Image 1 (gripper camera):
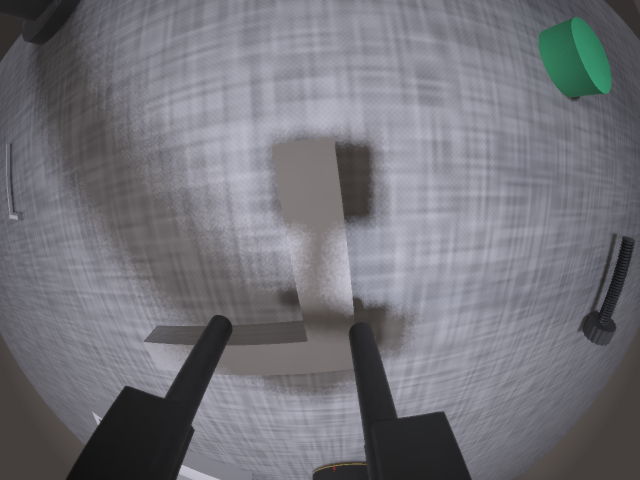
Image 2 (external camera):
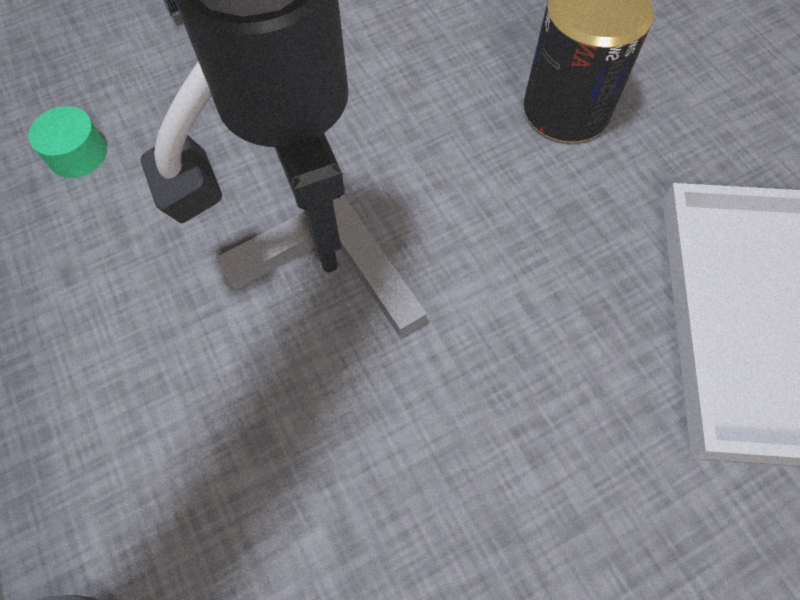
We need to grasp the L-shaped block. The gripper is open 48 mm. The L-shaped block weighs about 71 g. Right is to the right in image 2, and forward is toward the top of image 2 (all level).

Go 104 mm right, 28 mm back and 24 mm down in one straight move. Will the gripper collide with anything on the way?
Yes.
